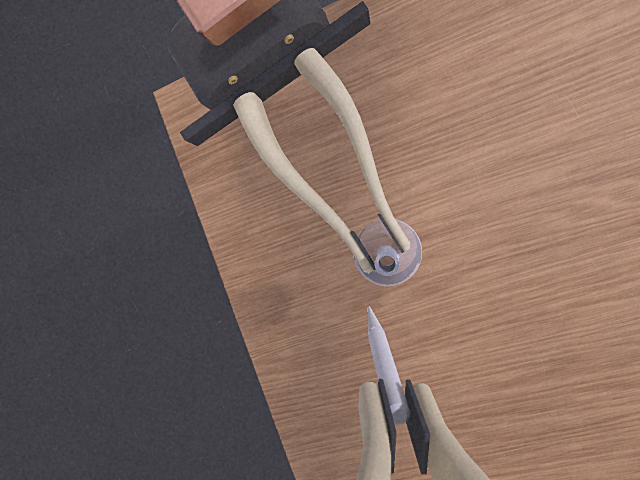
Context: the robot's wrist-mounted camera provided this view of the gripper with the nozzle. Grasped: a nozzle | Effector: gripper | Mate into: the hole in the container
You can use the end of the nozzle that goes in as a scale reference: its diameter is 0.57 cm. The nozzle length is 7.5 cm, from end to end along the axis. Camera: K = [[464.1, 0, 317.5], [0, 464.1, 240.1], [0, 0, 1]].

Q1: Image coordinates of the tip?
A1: (369, 307)
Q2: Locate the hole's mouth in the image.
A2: (386, 263)
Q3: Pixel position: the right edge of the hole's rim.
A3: (395, 264)
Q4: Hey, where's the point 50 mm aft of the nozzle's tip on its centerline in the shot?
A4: (385, 367)
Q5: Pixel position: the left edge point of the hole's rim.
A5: (378, 263)
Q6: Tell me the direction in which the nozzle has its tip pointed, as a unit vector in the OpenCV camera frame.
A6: [0.01, -0.21, 0.98]
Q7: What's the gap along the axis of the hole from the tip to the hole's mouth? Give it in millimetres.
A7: Unclear when looking along the axis: about 7 to 29 mm. A look from the side would help.
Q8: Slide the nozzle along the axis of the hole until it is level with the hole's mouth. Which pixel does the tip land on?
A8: (371, 298)
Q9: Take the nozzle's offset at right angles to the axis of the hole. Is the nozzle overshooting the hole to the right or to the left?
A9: left
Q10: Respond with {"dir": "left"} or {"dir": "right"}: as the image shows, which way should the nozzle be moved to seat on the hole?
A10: {"dir": "right"}
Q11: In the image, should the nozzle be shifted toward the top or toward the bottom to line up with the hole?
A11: Toward the top
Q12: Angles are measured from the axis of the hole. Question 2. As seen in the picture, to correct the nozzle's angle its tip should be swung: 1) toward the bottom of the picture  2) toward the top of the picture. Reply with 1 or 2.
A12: 1
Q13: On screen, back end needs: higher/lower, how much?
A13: Higher, 9°
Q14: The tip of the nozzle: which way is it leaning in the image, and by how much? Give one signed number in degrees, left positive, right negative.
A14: 8°
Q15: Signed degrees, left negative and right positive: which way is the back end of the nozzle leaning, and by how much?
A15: +8°
